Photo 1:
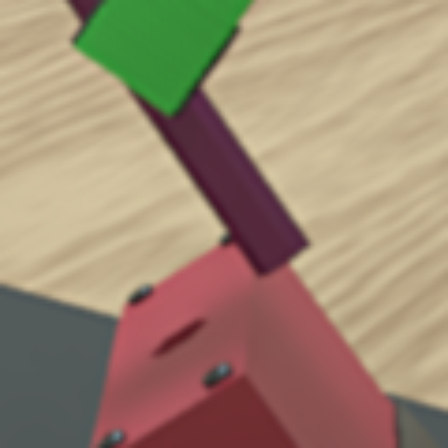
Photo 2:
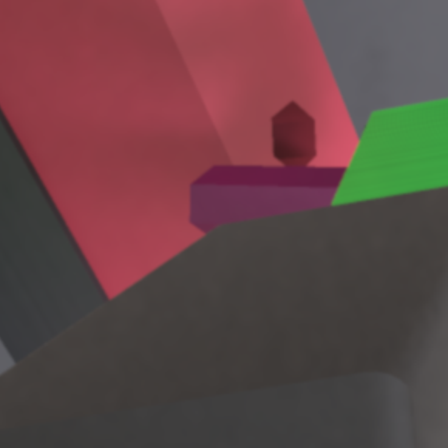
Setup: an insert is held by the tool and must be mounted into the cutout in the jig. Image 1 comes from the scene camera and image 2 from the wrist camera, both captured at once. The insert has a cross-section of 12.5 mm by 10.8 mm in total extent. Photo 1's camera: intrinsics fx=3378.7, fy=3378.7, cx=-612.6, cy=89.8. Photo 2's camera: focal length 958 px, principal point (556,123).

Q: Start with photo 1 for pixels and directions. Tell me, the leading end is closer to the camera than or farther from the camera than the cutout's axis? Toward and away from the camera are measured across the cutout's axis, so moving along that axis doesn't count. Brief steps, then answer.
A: Photo 1: leading end at (285,261), cutout at (178,337)
Photo 2: leading end at (213,201), cutout at (294,137)
Let g be the gap along the axis, d the offset away from photo 1's camera, and s the offset to the right in photo 1
s ≈ 25.5 mm
In photo 1 it looks 0.5 mm out along the axis: 0.98 g + 0.2 d = 0.5
In photo 2 it looks 9.5 mm across the axis (down is positive): 0.81 d + 0.58 s = 9.5
Solving: g = 1.8 mm, d = -6.5 mm
Final answer: Closer
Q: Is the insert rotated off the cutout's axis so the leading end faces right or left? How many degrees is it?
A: 1° left
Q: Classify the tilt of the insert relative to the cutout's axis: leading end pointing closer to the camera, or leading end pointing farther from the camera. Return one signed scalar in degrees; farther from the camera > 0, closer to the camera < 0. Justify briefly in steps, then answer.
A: If it were straight, the insert would be seen about 78° from end-on
It's seen about 83° from end-on
Its tail end leans 83 - 78 = 5° farther from the camera, so its leading end points closer to the camera
Final answer: -5
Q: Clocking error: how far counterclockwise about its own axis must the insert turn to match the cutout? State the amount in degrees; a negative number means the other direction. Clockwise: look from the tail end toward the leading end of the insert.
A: 0
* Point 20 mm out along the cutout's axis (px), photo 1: (119,256)
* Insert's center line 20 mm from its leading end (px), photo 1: (226,176)
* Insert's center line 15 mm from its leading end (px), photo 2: (285,204)
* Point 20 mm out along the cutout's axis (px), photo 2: (380,128)
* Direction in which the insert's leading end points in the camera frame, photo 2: [-0.92, 0.01, 0.39]
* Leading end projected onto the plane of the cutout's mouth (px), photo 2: (204,202)
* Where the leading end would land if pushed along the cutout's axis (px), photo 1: (291,269)
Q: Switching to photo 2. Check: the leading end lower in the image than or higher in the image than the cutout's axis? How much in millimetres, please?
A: 10.3 mm lower
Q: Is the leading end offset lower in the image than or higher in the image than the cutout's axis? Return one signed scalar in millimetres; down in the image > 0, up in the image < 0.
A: 10.3
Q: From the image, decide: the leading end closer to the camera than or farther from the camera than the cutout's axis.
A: Closer
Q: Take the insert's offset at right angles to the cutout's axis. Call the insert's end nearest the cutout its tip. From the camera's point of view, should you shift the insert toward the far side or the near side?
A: The far side
